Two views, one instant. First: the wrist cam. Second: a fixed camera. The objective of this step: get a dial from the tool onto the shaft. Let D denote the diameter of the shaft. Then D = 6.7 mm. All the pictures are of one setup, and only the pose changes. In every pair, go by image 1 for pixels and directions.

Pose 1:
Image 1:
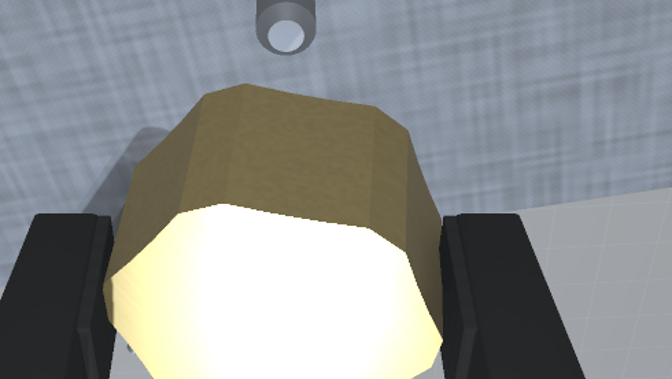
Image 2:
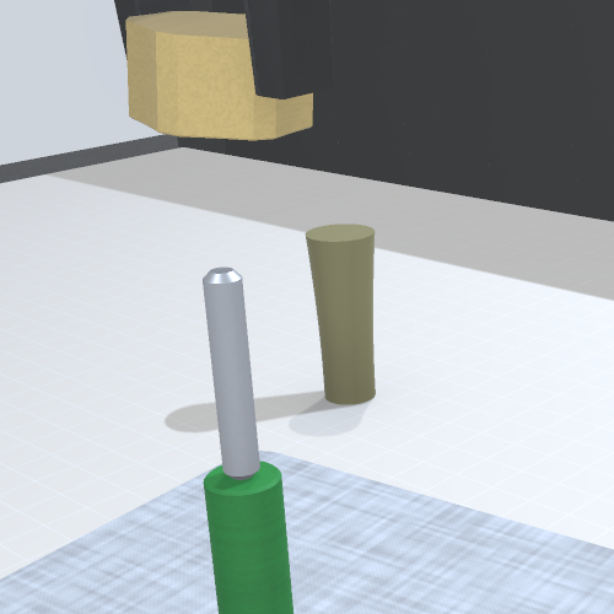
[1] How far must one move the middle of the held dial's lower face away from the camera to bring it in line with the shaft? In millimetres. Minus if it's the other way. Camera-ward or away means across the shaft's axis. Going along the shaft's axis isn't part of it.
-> -3.0

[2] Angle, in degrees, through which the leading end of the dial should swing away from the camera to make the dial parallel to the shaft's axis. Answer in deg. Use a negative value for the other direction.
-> 2.9

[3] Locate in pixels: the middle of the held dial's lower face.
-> (286, 205)

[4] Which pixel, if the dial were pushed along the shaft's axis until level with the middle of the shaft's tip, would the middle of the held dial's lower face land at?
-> (285, 59)

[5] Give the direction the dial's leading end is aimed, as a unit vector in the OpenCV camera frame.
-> [0.09, -0.76, 0.64]

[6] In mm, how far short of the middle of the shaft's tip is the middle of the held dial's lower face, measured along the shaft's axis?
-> 24.9 mm

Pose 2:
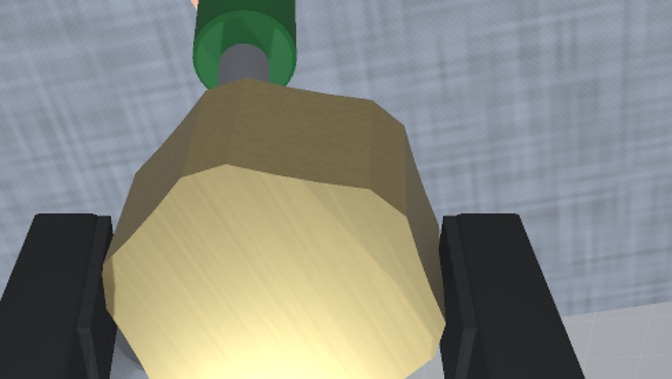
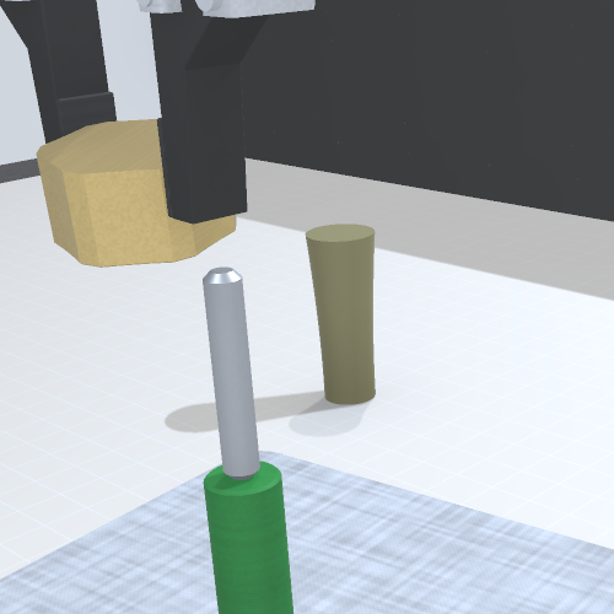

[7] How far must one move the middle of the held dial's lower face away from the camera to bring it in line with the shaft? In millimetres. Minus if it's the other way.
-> 10.5

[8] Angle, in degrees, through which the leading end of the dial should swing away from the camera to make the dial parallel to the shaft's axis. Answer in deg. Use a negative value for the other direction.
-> -4.9

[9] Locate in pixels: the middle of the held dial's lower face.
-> (285, 214)

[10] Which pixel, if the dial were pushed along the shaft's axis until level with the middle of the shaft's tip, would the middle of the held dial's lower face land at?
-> (284, 167)

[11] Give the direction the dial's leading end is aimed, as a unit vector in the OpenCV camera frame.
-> [0.08, -0.63, 0.77]

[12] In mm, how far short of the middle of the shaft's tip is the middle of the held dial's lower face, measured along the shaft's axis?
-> 7.6 mm

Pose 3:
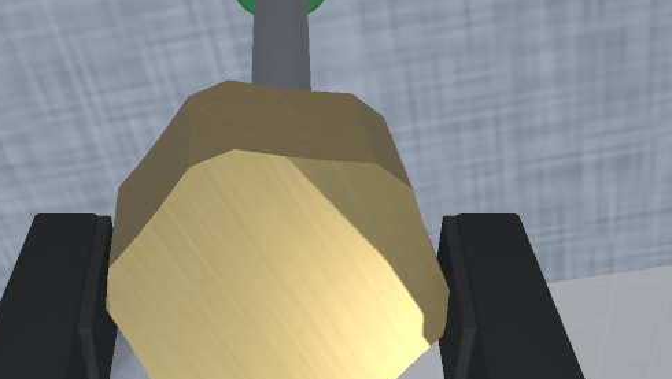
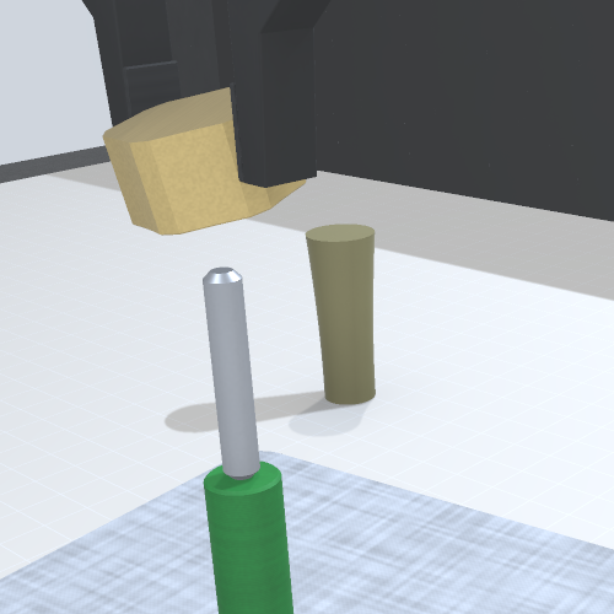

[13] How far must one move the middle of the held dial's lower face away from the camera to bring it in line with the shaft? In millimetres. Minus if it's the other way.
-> -0.4

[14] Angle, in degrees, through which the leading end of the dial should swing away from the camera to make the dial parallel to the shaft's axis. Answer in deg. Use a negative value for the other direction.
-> -10.7

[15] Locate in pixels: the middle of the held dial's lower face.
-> (269, 219)

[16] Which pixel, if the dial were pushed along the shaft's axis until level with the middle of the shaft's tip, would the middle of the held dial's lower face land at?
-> (270, 147)

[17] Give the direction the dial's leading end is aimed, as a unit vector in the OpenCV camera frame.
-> [-0.07, -0.55, 0.83]

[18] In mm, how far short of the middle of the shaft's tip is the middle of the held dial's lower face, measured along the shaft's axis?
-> 12.0 mm

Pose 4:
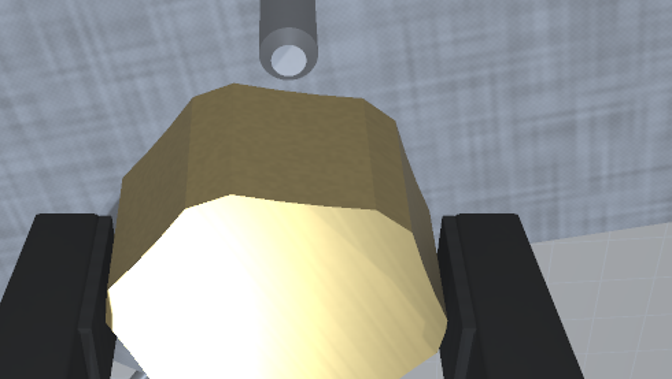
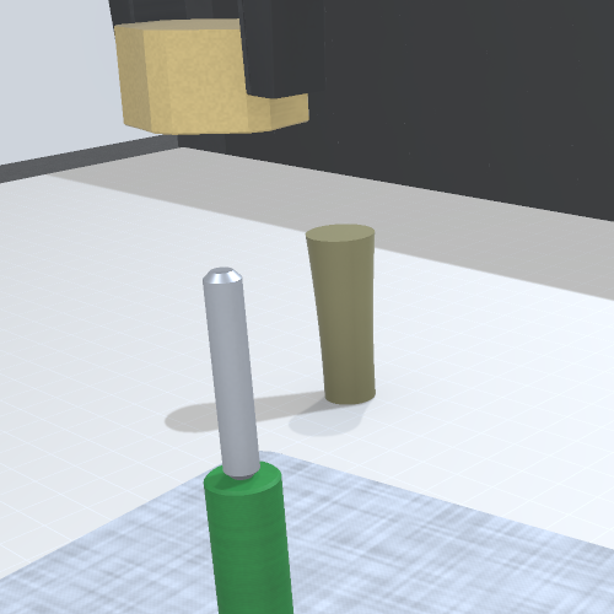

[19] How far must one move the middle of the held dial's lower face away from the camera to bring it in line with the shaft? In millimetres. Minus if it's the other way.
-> -1.2

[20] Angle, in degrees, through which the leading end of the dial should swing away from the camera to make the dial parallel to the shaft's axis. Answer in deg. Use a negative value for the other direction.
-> 2.2

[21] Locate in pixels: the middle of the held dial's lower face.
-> (275, 207)

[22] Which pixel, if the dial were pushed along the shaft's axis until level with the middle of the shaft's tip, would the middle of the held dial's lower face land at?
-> (275, 70)

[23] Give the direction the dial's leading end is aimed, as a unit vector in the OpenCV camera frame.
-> [-0.01, -0.73, 0.68]

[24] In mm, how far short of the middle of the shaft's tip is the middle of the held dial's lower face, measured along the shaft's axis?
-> 25.0 mm

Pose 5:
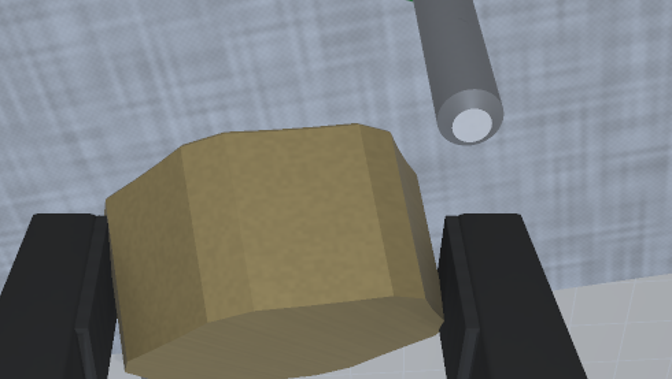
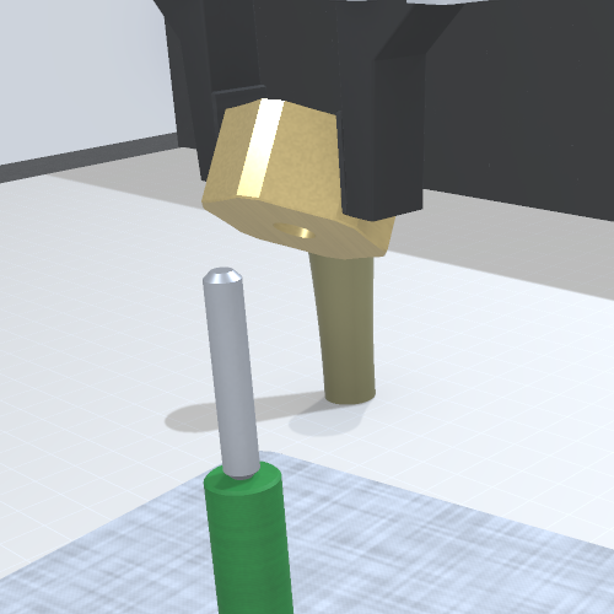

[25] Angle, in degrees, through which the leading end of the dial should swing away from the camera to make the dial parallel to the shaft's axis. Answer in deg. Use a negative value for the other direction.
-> 32.2

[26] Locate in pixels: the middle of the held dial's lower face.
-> (262, 192)

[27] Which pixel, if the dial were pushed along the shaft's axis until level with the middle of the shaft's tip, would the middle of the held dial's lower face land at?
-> (263, 129)

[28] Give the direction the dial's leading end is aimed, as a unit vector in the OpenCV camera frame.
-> [-0.16, -0.95, 0.25]

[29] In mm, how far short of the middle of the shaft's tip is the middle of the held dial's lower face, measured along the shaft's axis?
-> 10.3 mm

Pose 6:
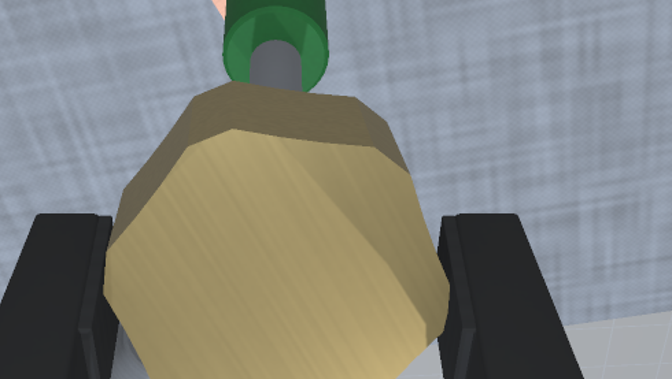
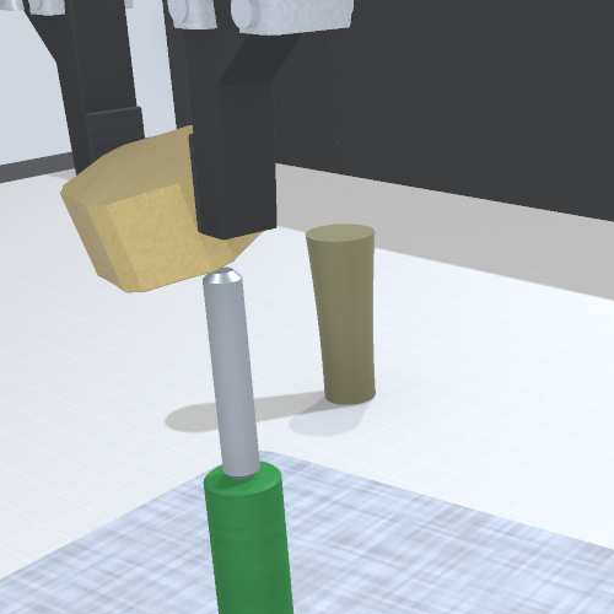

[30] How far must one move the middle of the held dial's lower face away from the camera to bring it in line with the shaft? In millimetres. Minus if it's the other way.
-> 6.8

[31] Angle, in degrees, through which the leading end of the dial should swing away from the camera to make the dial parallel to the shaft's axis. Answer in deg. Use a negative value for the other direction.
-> -16.3

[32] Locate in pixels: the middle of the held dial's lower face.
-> (273, 225)

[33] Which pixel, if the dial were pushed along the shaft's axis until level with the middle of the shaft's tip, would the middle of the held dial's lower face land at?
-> (273, 191)

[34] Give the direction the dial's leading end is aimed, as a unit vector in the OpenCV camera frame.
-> [-0.04, -0.46, 0.89]

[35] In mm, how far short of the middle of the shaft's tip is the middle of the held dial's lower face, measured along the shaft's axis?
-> 5.5 mm
